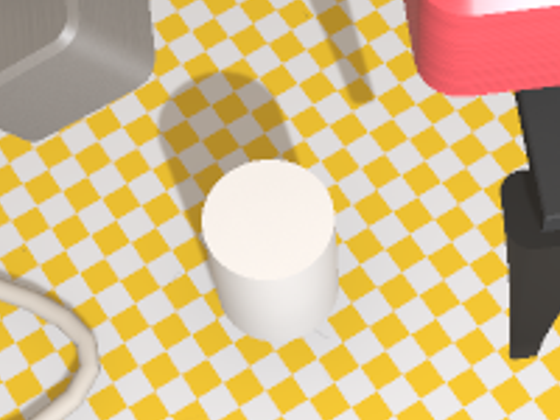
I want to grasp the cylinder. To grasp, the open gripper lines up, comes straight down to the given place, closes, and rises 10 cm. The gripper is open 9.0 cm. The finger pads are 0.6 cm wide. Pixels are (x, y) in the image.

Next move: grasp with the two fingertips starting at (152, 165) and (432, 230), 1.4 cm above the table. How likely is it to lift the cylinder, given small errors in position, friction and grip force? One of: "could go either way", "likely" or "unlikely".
unlikely
